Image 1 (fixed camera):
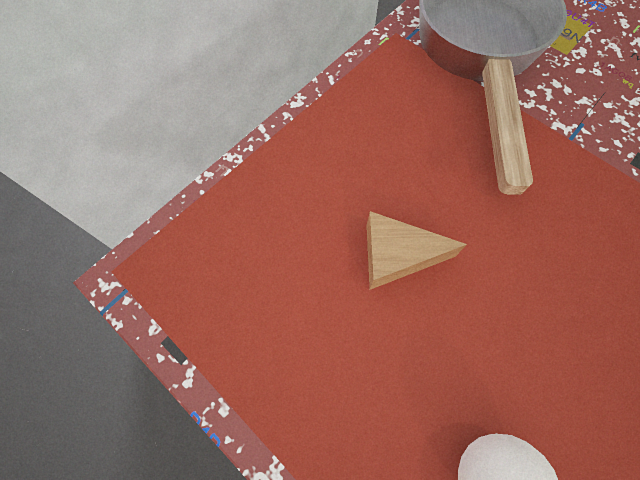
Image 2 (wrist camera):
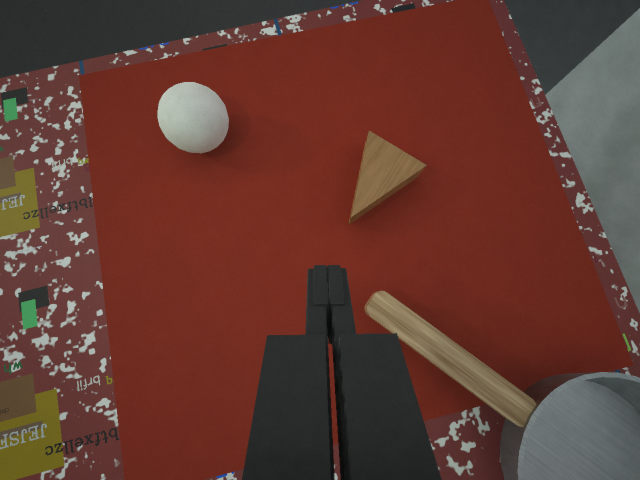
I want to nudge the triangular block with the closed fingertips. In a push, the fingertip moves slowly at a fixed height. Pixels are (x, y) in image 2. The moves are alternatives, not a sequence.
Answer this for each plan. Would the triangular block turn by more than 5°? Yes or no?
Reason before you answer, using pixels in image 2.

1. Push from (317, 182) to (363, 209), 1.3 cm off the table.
Center of mass: (379, 176)
Looking along the push, its line passes 3.4 cm right of the center of mass.
Pushing on the right turns it counterclockwise.
Answer: Yes

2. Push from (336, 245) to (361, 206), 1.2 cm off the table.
Center of mass: (379, 176)
The line of the push goes through the center of mass.
That leaves almost no lever to turn it.
Answer: No
